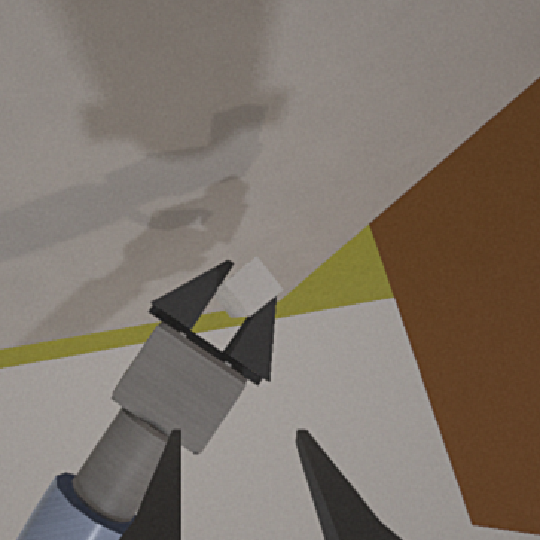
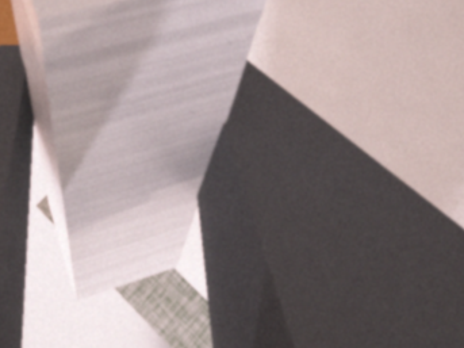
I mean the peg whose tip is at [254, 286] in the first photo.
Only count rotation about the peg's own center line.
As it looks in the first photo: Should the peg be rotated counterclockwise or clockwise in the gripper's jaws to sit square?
Counterclockwise
